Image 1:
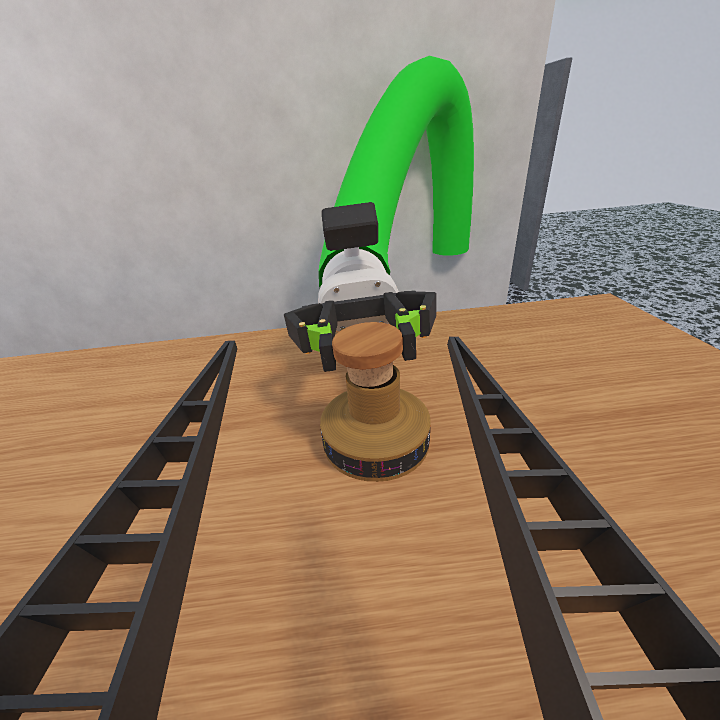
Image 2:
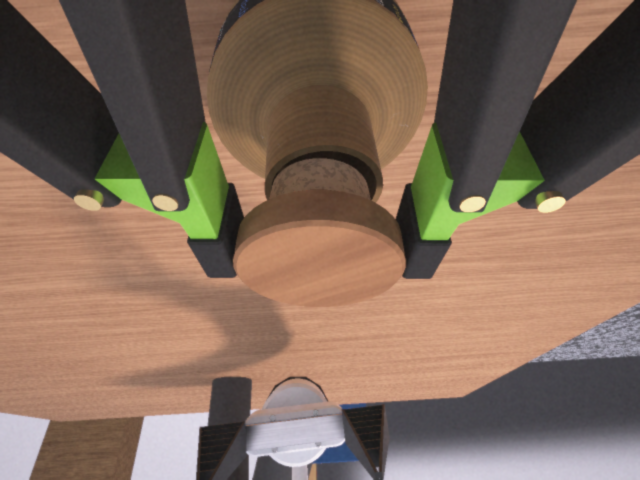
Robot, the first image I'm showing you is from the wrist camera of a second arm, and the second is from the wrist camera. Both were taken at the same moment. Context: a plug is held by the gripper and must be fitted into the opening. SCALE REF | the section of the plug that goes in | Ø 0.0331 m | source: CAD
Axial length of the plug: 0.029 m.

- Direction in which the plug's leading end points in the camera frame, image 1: [0.12, 0.84, 0.52]

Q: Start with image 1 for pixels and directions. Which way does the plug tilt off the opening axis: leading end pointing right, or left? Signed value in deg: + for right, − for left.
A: 3

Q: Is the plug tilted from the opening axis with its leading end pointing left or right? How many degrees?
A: 3 degrees right
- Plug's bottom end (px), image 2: (320, 195)
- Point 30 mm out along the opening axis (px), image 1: (371, 336)
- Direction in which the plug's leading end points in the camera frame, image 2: [0.01, -0.83, 0.56]
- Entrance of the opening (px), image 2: (324, 191)
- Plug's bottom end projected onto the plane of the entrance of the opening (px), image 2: (319, 192)
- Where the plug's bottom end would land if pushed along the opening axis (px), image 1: (370, 375)

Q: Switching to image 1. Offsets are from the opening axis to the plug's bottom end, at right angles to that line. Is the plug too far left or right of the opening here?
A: left

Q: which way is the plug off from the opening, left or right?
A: left
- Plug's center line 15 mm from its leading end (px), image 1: (368, 355)

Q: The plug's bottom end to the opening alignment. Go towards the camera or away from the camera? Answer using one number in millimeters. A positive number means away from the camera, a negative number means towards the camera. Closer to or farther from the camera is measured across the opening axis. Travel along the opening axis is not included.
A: 0.4

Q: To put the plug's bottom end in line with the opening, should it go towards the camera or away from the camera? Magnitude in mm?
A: 0.4 mm away
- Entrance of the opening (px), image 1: (372, 374)
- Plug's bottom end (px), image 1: (370, 373)
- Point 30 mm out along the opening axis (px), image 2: (330, 274)

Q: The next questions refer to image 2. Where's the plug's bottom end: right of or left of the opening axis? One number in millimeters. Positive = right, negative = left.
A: -1.3

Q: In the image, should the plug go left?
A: No
